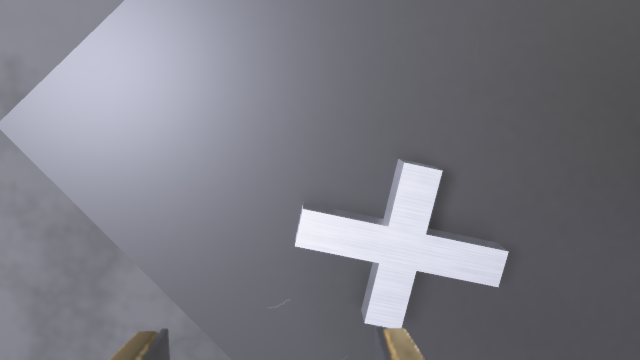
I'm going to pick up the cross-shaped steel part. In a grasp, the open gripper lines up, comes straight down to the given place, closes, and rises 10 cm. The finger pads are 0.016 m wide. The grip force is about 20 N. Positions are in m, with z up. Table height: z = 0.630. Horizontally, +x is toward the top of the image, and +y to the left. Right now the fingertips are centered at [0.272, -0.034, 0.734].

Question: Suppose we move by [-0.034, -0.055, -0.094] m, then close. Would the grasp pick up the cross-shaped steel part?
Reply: Yes.

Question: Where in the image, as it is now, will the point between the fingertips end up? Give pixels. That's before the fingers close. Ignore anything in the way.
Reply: [404, 314]

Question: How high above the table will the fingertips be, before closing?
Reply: 0.010 m

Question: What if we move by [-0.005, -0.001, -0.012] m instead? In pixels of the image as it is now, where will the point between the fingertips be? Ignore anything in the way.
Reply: [278, 348]

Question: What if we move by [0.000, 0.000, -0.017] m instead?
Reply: [277, 324]

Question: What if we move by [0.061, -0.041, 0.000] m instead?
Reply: [434, 123]
